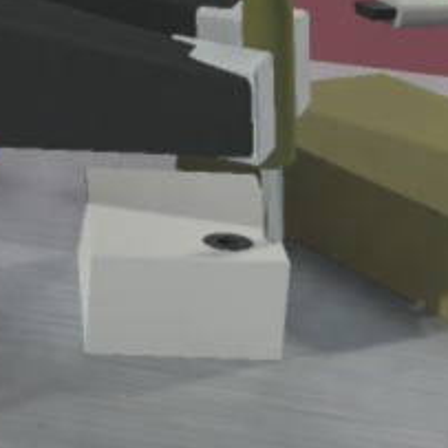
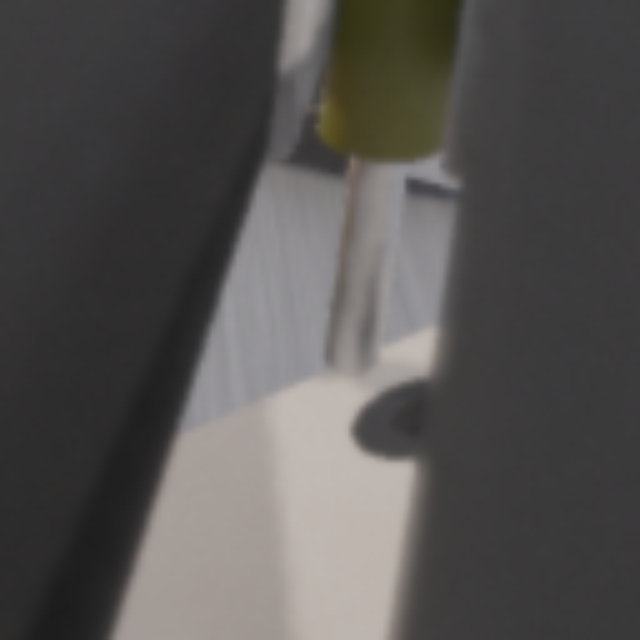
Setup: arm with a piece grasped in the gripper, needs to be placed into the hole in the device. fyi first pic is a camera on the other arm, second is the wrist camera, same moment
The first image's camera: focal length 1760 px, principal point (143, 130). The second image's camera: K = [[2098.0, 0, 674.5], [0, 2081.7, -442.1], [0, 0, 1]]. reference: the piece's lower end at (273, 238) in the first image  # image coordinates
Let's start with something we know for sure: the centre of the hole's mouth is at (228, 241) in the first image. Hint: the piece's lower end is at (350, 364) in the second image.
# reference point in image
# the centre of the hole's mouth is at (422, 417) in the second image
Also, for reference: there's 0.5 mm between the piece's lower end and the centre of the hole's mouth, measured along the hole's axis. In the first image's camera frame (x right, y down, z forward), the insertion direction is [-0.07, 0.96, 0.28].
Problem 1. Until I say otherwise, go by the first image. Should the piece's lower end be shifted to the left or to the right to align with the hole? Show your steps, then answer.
Tip at (273, 238), hole at (228, 241)
Gap along the axis ≈ 0.5 mm
Pushed straight in, it lands at (273, 240)
Its miss has a component of 45.0 px to the right
Scale that way ≈ 5.37 px/mm
Offset = 45.0 / 5.37 = 8.4 mm
Answer: left

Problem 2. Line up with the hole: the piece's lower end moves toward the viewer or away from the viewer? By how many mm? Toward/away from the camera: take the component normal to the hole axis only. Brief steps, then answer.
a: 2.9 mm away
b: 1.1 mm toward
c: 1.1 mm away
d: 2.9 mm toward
The first image: tip at (273, 238), hole at (228, 241)
The second image: tip at (350, 364), hole at (422, 417)
Let g be the gap along the axis, d the offset away from the first image's camera, and s the offset to the right in the first image
s ≈ 8.4 mm
In the first image it looks 1.4 mm out along the axis: 0.94 g + 0.34 d = 1.4
In the second image it looks -4.4 mm across the axis (right is positive): -0.98 d - 0.19 s = -4.4
Solving: g = 0.5 mm, d = 2.9 mm
Answer: d

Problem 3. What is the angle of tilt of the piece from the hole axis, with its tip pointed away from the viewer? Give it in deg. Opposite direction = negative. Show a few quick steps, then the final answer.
If it were straight, the piece would be seen about 70° from end-on
It's seen about 55° from end-on
Its top leans 70 - 55 = 15° toward the viewer, so its tip points away from the viewer
Answer: 15
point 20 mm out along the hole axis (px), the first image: (236, 139)
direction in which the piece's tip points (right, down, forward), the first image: [0.06, 0.86, 0.51]
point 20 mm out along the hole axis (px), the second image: (377, 147)
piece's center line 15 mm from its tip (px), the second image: (377, 172)
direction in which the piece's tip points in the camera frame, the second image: [-0.16, 0.97, 0.18]
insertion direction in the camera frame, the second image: [0.12, 0.97, 0.19]
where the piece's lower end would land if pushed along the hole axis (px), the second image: (351, 371)

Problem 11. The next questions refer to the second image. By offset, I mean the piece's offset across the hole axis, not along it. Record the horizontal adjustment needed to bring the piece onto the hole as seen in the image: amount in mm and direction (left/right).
4.2 mm right

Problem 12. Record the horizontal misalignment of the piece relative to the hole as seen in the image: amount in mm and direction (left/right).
4.2 mm left
